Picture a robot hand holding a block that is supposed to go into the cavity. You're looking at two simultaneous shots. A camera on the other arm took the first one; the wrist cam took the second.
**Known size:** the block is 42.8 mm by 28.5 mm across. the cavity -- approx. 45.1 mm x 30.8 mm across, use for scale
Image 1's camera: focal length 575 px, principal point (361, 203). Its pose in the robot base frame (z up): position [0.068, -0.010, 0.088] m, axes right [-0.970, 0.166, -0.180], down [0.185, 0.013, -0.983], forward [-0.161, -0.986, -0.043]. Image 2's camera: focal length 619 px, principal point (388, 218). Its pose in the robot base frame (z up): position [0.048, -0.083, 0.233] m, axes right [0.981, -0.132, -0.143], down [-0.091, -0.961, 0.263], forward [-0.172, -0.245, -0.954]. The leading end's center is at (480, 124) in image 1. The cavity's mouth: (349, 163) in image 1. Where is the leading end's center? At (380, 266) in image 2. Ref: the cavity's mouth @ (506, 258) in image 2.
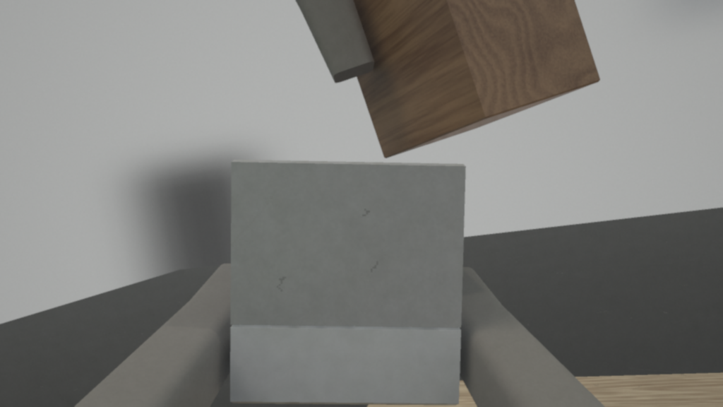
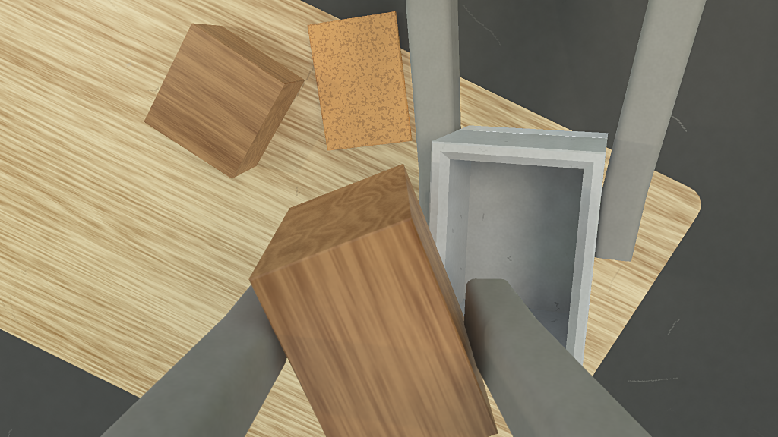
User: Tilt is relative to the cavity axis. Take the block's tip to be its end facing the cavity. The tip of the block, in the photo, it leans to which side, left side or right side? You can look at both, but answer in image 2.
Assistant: left
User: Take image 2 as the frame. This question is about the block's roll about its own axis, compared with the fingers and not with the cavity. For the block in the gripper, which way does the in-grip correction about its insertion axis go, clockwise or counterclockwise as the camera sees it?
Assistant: clockwise
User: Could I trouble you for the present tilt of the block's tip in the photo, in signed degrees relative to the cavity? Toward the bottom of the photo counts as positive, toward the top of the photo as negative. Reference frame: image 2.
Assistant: -2°
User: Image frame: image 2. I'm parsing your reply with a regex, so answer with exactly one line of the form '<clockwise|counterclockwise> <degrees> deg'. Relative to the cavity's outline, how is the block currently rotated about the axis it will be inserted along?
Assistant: counterclockwise 22 deg
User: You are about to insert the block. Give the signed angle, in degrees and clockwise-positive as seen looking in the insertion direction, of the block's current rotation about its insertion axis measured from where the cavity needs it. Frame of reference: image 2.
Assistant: -22°
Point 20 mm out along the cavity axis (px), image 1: (350, 68)
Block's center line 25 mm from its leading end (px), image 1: (444, 15)
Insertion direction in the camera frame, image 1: [-0.02, 1.00, 0.06]
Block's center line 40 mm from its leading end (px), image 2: (378, 344)
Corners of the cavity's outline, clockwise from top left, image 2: (447, 160), (583, 170), (564, 356), (440, 335)
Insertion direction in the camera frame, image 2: [0.34, -0.23, 0.91]
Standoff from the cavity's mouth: 9.1 mm
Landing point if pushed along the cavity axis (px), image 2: (392, 255)
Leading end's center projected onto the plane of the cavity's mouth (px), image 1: (479, 166)
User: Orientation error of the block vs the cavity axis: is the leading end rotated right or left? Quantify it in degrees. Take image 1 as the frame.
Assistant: Right, 20°
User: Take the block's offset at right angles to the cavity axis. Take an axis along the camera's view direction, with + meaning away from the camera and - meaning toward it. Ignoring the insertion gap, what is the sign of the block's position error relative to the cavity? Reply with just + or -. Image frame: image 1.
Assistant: +
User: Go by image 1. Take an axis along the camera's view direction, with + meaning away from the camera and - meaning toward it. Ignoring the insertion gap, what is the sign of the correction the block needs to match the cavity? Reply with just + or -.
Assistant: -
